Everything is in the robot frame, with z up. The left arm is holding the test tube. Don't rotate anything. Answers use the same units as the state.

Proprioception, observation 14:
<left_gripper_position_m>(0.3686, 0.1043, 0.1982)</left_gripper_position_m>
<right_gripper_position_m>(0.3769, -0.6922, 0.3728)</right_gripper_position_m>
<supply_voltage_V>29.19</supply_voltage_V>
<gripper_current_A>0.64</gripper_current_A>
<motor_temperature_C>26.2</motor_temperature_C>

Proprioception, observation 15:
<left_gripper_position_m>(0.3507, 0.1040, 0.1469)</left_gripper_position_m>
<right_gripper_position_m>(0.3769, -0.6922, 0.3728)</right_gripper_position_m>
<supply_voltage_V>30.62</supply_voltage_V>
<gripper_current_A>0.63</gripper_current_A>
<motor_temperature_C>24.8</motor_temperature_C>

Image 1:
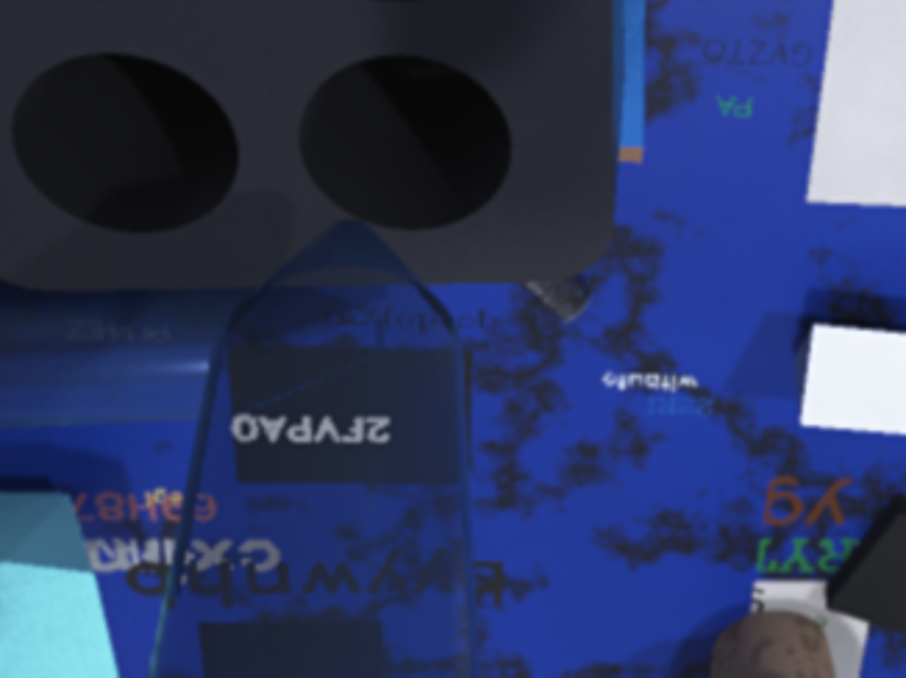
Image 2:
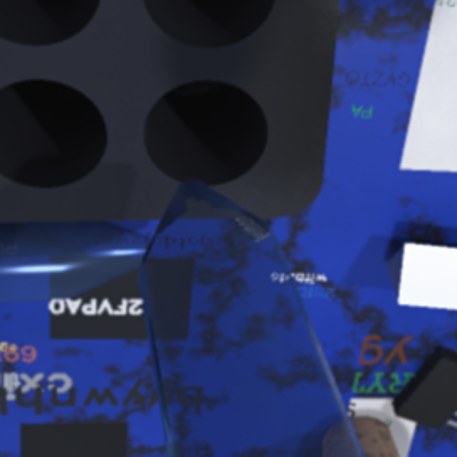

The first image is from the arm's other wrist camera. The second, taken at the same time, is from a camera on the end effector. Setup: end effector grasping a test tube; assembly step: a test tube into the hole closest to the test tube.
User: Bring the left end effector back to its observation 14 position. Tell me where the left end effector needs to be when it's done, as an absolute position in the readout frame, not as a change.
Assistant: (0.3686, 0.1043, 0.1982)
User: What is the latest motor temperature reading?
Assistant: 24.8 C
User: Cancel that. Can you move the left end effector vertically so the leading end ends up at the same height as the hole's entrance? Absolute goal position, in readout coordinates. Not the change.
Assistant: (0.3507, 0.1040, 0.1258)
